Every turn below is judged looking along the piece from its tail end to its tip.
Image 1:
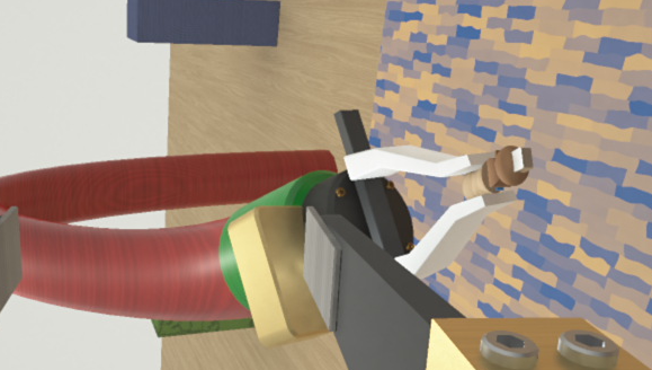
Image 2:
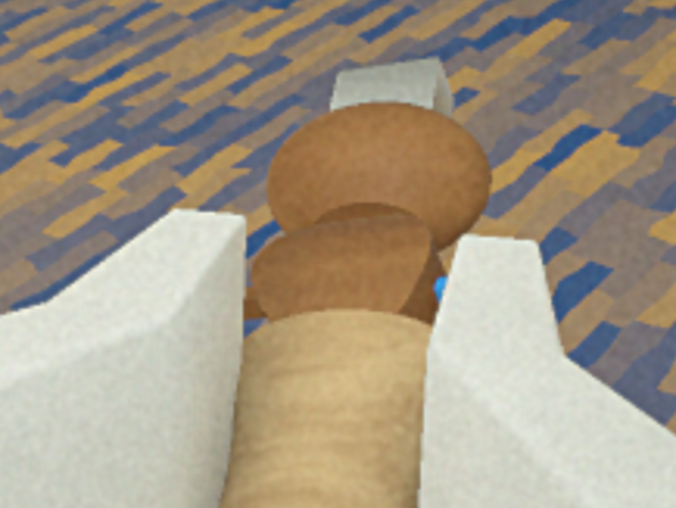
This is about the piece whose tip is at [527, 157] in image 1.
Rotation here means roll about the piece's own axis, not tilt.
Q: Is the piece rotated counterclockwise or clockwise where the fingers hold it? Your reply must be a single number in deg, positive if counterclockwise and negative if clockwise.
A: +15

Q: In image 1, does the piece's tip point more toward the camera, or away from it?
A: toward
